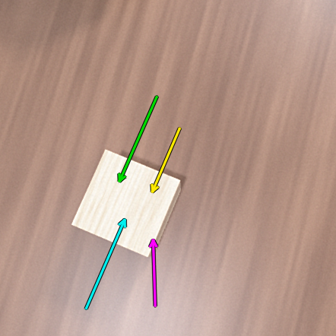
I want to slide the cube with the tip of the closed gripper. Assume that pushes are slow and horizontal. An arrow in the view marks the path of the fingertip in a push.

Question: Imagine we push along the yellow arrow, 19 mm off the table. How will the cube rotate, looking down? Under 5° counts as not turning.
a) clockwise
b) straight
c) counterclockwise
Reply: a
